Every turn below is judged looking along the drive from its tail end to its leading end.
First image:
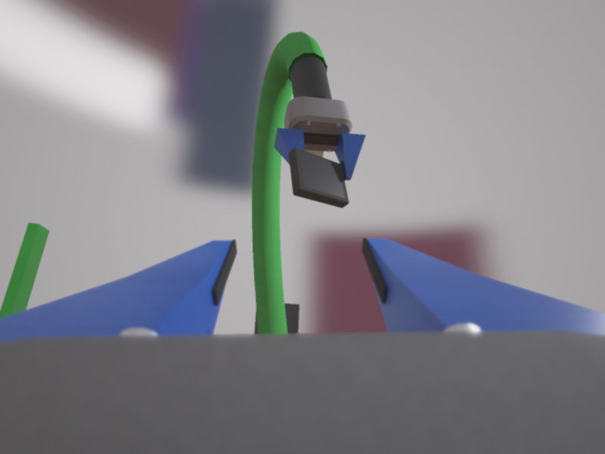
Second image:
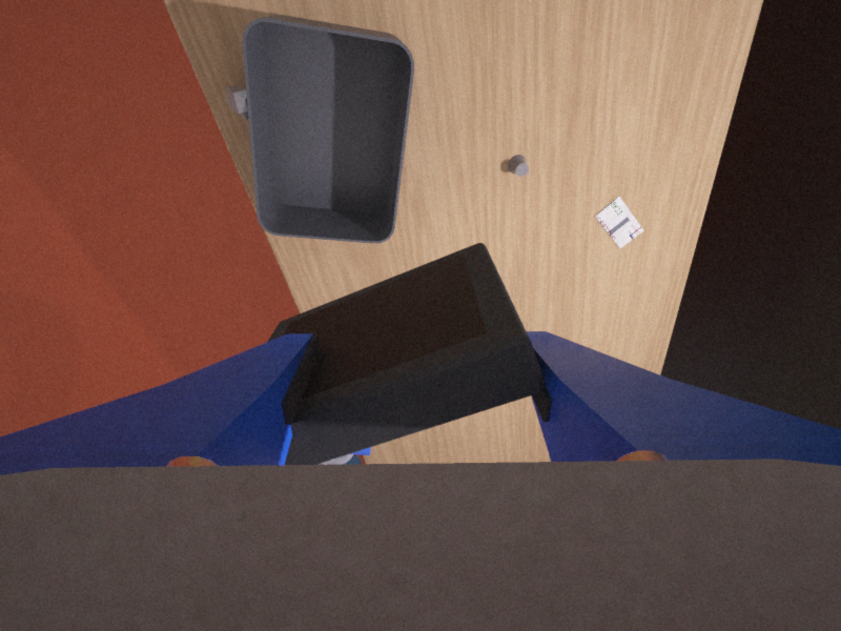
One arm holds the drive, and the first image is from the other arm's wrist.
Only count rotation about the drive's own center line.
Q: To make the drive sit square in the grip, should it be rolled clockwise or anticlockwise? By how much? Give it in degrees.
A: 22° clockwise
